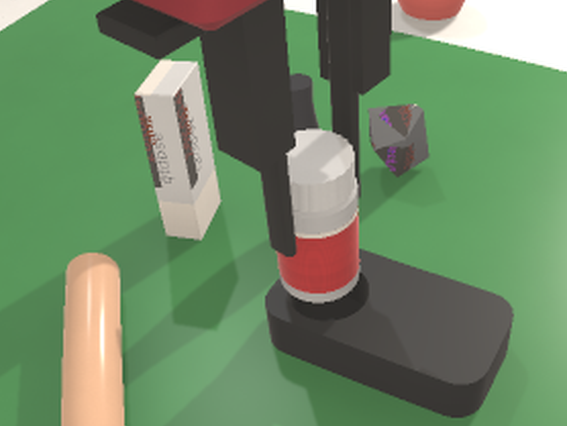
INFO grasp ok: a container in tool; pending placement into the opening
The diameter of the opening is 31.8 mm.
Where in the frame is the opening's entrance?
(328, 290)

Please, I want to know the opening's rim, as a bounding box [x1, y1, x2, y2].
[288, 261, 369, 321]

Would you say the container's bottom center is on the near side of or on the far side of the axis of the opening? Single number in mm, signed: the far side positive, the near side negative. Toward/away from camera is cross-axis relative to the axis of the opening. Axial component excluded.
1.7

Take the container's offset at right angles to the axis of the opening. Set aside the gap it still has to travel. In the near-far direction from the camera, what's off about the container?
It's too far from the camera.

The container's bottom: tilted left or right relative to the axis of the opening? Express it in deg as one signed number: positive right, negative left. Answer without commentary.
0

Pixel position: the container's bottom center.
(319, 275)

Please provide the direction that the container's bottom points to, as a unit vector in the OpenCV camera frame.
[0.01, 0.71, 0.71]

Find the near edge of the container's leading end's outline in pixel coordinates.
(321, 301)

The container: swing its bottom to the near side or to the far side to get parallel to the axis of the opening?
near side

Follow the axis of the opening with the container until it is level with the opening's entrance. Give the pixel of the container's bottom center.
(320, 287)
